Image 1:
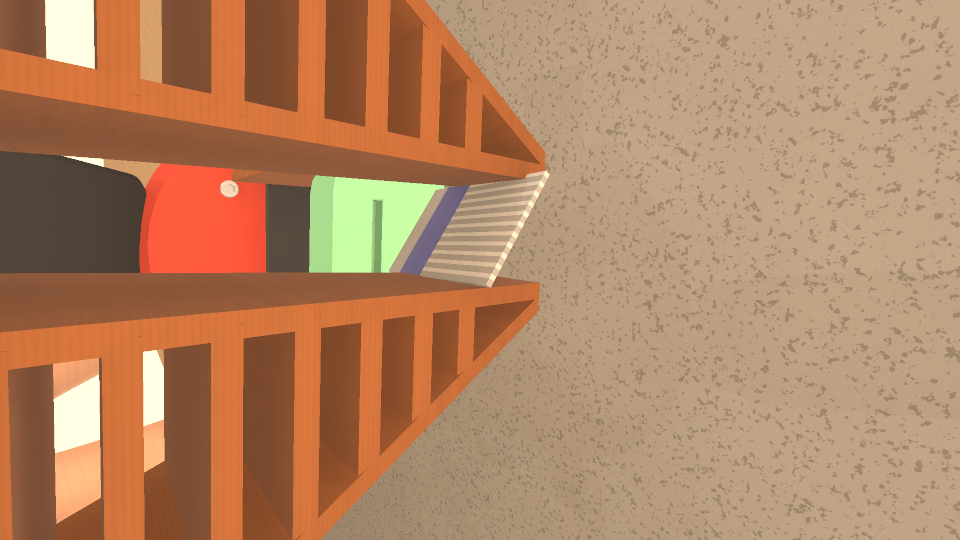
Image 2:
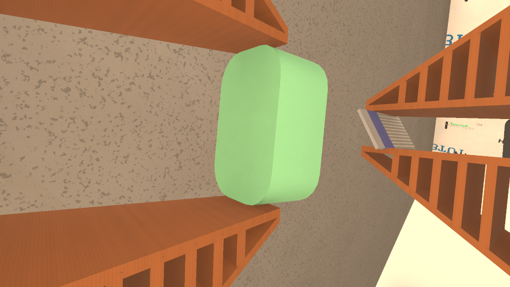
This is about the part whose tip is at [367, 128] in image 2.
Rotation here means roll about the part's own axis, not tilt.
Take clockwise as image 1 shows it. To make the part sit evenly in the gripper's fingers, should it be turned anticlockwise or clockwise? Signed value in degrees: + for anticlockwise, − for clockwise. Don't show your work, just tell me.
31

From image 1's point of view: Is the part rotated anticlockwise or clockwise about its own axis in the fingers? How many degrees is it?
31 deg clockwise

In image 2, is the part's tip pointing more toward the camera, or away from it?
Toward

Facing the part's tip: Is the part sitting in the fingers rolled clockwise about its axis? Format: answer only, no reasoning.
No

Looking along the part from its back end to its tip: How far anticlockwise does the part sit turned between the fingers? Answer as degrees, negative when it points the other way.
-31
